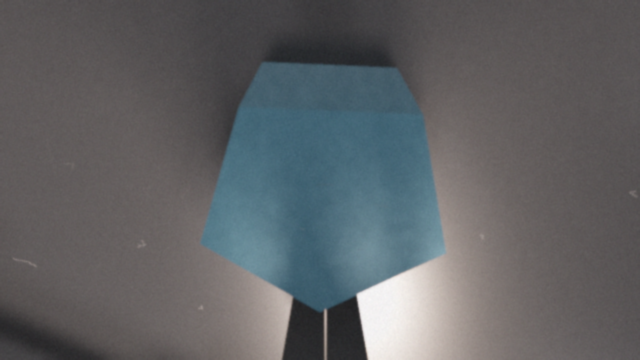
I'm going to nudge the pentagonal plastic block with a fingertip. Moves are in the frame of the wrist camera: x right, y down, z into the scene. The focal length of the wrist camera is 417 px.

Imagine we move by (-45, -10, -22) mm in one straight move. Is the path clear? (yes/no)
yes

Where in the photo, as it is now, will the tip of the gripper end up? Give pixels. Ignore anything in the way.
(146, 311)
